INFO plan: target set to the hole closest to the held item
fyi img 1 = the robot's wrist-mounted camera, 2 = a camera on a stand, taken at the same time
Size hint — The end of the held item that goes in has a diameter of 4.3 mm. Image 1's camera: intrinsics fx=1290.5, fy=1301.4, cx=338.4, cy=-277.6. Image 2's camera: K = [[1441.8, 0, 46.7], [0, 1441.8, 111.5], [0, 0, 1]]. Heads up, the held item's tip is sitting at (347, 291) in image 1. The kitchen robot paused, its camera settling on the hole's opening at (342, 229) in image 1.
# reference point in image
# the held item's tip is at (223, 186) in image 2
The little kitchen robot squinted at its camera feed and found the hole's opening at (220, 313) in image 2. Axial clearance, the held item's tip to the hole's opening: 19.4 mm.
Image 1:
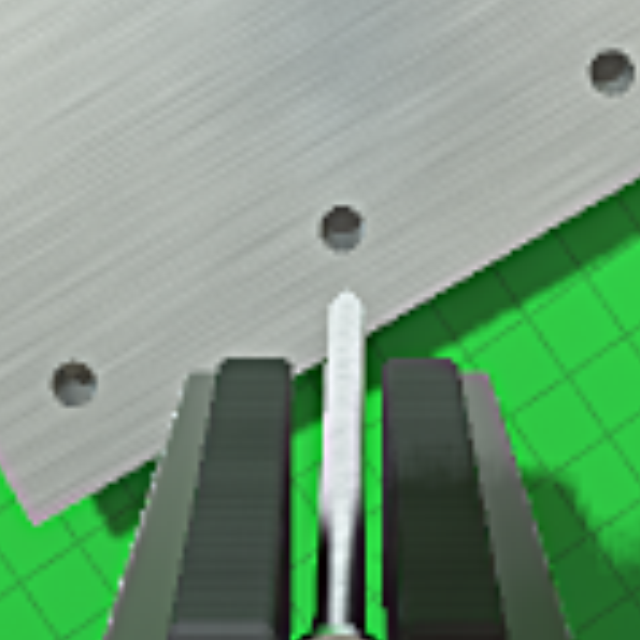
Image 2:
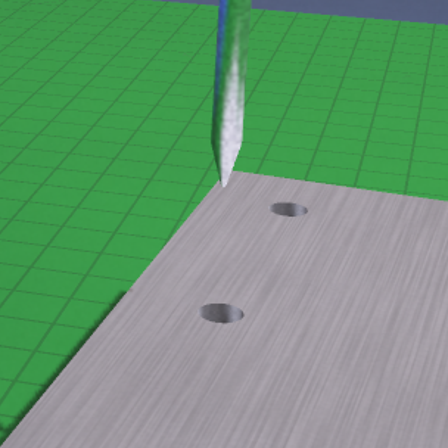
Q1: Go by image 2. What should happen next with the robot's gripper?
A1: It's lined up and straight, so guide it straight in.

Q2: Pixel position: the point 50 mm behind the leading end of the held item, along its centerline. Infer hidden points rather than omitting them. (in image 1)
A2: (341, 541)

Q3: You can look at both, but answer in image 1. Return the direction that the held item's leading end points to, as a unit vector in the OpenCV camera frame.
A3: [0.02, 0.00, 1.00]

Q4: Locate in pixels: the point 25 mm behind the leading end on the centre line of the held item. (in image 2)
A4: (234, 9)

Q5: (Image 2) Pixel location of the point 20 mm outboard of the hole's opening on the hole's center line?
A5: (228, 181)

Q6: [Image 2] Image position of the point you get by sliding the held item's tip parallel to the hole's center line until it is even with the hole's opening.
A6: (216, 313)

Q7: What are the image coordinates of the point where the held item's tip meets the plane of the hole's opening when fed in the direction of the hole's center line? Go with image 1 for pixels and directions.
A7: (347, 231)
